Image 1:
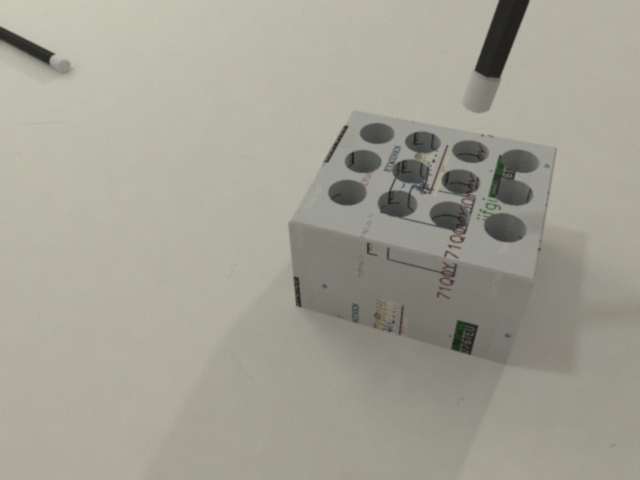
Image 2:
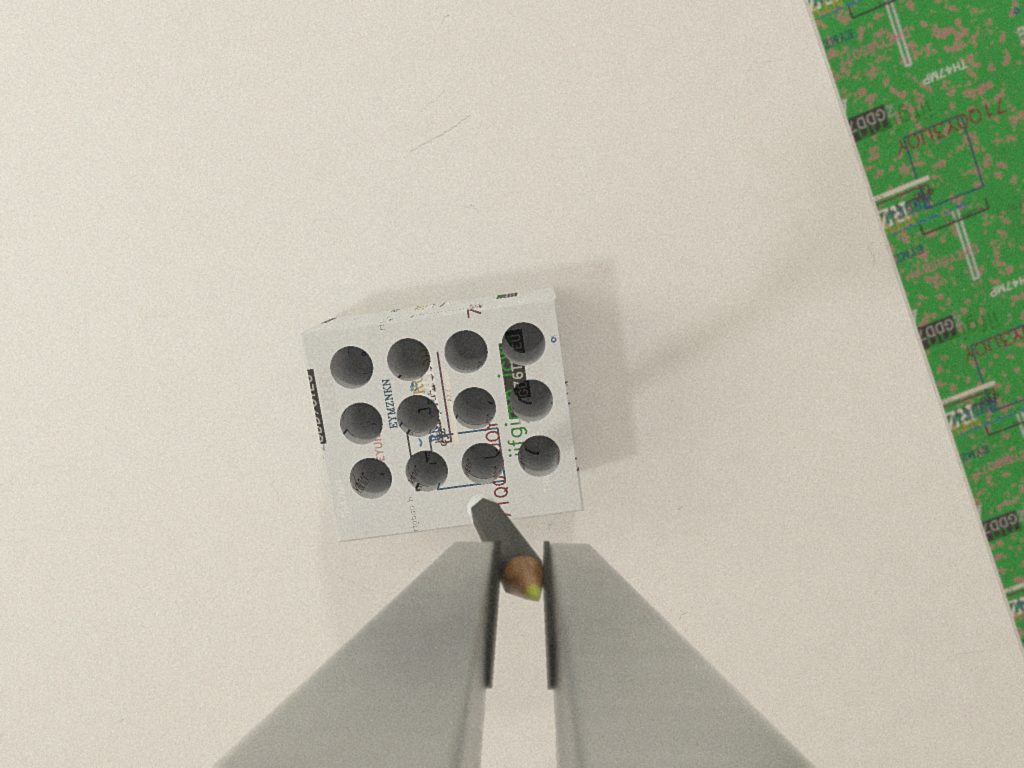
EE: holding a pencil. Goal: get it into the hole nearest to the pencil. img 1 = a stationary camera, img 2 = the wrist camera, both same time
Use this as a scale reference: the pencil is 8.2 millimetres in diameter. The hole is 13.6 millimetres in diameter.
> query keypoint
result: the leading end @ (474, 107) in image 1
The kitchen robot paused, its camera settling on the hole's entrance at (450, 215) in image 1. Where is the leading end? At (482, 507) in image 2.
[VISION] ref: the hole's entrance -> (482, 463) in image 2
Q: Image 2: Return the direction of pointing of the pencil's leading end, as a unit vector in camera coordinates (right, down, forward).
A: [-0.11, 0.01, 0.99]
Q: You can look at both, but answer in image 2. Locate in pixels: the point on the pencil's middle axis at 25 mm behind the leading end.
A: (490, 520)
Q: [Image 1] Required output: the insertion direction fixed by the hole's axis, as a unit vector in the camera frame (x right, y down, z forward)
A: [0.03, 0.69, 0.72]
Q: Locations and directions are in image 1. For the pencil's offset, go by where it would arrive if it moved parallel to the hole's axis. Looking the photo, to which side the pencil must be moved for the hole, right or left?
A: Left
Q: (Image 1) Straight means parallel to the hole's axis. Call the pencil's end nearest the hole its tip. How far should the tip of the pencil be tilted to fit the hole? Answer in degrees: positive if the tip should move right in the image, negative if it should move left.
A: +9°
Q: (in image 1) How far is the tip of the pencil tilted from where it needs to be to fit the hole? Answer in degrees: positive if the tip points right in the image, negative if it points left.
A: -9°
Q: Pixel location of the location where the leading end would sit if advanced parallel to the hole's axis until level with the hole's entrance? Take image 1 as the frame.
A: (454, 218)
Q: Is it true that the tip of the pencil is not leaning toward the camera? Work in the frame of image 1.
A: No
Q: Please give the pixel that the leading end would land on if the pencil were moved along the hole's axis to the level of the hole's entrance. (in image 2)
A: (488, 466)
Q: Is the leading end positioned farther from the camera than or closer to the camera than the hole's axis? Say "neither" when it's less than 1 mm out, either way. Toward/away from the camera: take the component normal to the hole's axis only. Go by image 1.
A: closer
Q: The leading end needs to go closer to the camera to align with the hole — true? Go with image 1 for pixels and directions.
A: no
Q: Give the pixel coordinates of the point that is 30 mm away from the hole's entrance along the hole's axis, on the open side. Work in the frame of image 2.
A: (477, 490)
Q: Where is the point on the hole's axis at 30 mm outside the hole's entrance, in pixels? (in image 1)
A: (462, 142)
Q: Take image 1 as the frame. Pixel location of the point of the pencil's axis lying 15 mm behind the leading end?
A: (493, 57)
